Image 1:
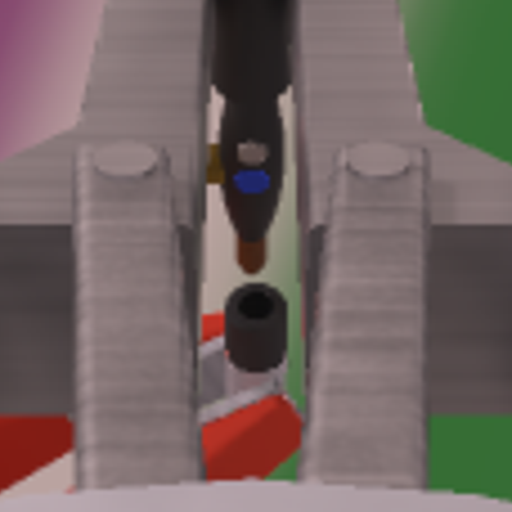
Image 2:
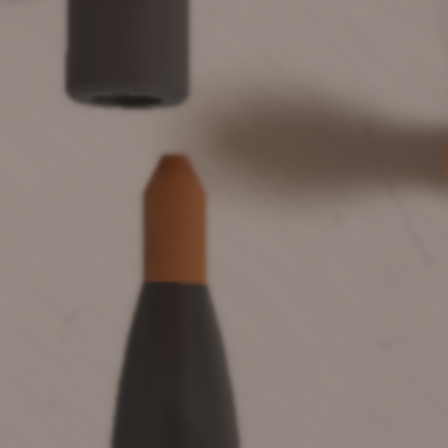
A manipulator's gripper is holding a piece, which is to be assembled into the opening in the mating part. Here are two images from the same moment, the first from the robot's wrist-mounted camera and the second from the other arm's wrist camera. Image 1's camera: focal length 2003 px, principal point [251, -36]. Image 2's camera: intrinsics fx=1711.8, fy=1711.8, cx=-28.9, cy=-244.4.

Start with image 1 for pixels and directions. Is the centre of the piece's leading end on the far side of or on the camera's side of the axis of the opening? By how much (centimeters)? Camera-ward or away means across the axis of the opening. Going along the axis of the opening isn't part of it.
far side, 0.3 cm
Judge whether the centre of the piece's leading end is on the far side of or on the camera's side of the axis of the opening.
far side
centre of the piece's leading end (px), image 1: [251, 270]
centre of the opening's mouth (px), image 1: [256, 305]
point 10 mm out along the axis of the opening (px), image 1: [256, 249]
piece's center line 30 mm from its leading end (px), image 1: [251, 88]
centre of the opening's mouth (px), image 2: [127, 100]
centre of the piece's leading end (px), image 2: [174, 155]
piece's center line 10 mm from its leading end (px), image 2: [175, 339]
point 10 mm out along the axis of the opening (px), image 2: [125, 280]
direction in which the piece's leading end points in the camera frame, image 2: [0.04, -0.94, 0.34]
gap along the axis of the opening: 0.3 cm
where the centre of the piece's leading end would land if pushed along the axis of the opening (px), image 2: [174, 102]
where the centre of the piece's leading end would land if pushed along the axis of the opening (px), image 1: [251, 286]
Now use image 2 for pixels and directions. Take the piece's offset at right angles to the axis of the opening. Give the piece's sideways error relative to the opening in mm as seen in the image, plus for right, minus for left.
+3 mm
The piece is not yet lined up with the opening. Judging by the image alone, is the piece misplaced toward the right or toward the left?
Toward the right
